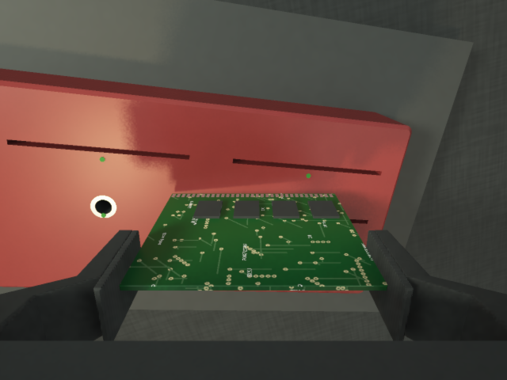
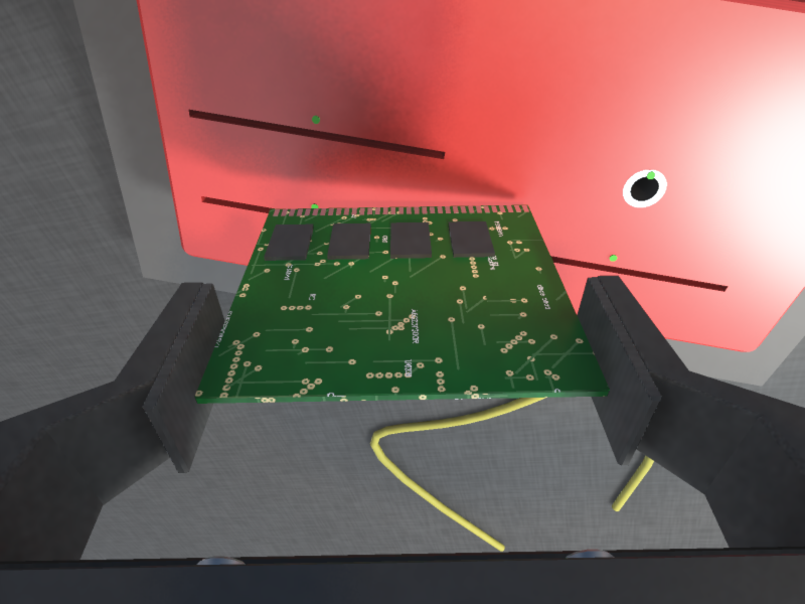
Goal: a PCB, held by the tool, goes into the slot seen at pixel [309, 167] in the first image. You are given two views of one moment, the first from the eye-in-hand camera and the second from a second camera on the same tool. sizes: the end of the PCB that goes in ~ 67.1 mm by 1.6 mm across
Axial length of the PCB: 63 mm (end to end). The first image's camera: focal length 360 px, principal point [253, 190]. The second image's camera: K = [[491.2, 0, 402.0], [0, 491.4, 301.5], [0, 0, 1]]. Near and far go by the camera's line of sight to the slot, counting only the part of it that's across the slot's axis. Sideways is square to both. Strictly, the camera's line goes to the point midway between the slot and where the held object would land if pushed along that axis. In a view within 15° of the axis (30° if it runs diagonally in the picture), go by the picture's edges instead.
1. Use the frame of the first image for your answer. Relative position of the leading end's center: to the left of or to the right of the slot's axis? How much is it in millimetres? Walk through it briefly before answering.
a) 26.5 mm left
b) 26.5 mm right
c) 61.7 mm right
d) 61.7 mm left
Leading end at [253, 195], slot at [309, 167]
Gap along the axis ≈ 7.9 mm
Pushed straight in, it lands at [250, 188]
Its miss has a component of 61.3 px to the left
Scale that way ≈ 2.31 px/mm
Offset = 61.3 / 2.31 = 26.5 mm
Answer: a
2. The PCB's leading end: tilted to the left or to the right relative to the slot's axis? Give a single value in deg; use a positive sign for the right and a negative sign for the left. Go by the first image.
6
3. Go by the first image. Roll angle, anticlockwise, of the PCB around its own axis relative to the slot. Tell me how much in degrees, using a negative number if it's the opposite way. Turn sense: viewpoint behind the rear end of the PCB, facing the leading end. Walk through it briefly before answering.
Across its leading end, its midline runs from [175, 195] to [331, 195]
Matched to the slot, that would run from [175, 185] to [330, 204]
So it's rolled about 7° anticlockwise
Answer: 7
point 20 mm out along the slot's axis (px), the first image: [324, 184]
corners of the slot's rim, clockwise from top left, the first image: [235, 158], [380, 171], [379, 175], [234, 163]
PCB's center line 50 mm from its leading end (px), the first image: [253, 260]
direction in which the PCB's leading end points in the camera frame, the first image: [0.00, -0.36, 0.93]
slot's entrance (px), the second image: [314, 218]
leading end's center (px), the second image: [399, 209]
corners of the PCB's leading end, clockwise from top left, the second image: [275, 208], [523, 204], [522, 210], [276, 214]
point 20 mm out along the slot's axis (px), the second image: [294, 254]
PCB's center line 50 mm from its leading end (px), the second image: [401, 342]
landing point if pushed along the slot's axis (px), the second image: [403, 196]
